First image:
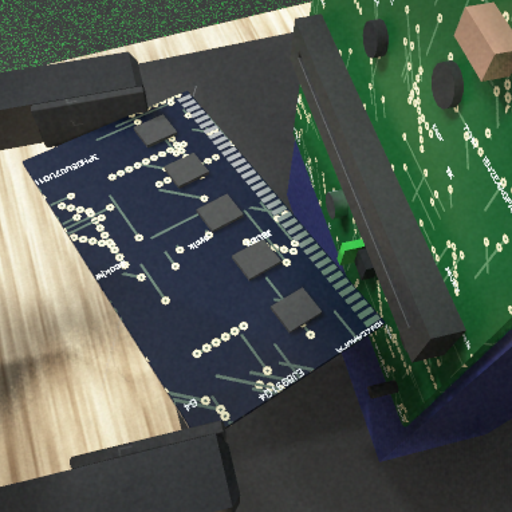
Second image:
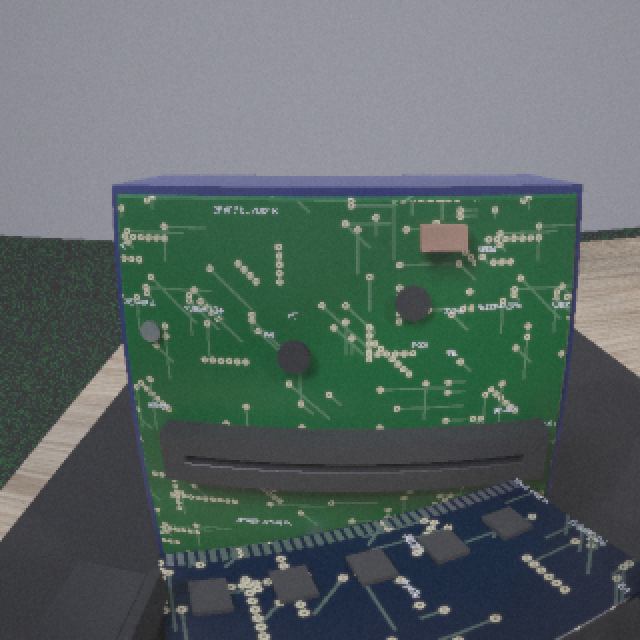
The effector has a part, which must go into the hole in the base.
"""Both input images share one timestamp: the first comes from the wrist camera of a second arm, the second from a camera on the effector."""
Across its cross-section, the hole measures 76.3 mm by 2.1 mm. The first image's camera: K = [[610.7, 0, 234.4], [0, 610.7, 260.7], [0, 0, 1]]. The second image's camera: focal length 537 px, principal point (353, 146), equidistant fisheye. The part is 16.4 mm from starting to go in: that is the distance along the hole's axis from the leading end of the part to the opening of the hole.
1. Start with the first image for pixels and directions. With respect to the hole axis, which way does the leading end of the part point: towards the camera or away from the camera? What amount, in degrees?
Away, 14°

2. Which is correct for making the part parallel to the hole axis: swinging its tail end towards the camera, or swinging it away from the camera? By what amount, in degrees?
Away, 14°

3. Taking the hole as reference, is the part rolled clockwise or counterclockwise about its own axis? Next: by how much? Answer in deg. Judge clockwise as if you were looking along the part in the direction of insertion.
Counterclockwise, 1°

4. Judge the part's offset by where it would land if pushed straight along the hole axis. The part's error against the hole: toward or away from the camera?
Away

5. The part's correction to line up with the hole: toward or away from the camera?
Toward

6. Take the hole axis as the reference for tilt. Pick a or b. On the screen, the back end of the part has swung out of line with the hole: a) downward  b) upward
a

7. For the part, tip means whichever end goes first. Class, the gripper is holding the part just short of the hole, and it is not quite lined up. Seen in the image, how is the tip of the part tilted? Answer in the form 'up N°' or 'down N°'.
up 15°

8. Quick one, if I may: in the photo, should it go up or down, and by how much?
Up, 2.0 mm

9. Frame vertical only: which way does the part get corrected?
Toward the top
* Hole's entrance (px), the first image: (347, 172)
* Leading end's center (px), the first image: (275, 195)
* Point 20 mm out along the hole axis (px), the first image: (261, 189)
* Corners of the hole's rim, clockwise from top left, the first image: (300, 54), (409, 317), (406, 321), (299, 60)
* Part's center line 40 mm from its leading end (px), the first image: (119, 277)
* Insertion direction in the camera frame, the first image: [0.97, -0.21, 0.12]
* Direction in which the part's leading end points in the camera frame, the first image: [0.83, -0.46, 0.33]
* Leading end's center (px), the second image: (354, 527)
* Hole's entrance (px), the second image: (354, 469)
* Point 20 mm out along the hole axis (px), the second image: (354, 525)
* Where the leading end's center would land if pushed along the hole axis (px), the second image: (354, 482)
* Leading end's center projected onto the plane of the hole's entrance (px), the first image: (344, 182)
